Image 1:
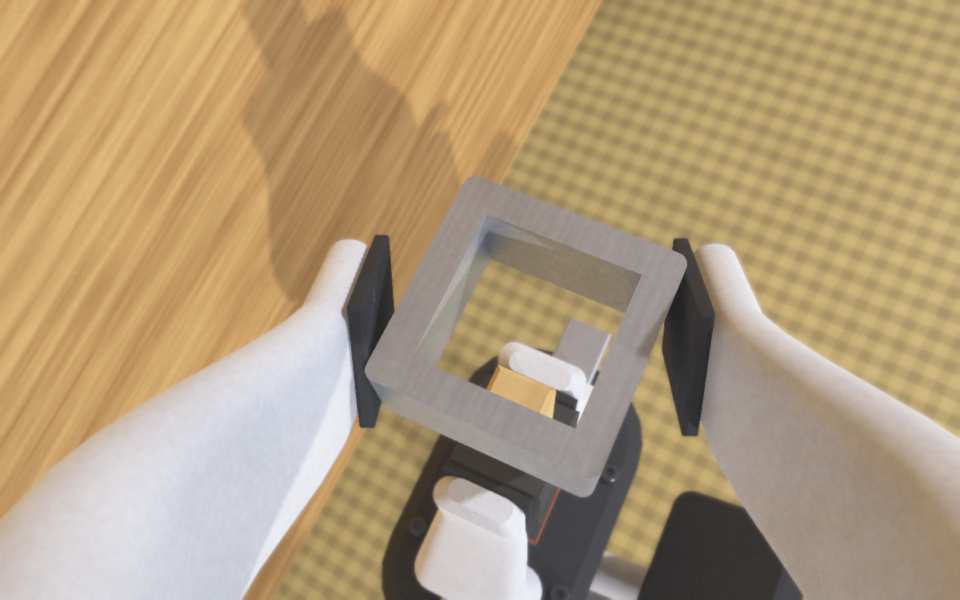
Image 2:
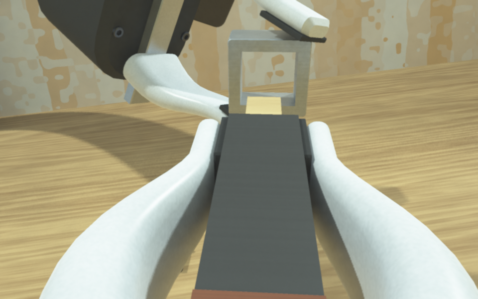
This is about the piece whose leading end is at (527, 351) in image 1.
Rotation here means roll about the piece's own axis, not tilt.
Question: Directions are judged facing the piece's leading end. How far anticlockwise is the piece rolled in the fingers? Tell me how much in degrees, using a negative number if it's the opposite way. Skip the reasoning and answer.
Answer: +23.0
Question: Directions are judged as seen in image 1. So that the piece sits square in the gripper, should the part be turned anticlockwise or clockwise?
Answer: Anticlockwise
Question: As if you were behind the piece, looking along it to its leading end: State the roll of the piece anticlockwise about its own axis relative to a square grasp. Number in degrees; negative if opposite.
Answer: -23.0
